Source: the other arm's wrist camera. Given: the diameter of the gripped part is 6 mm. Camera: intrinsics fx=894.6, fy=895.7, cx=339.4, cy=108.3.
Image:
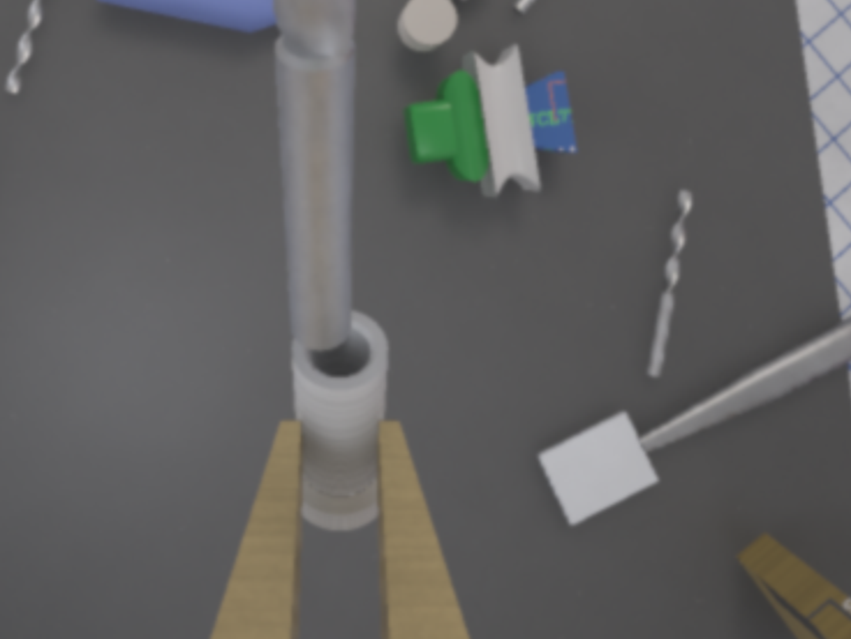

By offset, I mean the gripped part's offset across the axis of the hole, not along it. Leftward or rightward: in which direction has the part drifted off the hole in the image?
Leftward
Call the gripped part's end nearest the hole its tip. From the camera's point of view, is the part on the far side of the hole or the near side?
The far side
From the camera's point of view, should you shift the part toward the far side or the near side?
The near side
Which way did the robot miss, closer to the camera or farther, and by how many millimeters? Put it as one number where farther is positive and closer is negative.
+0.7 mm
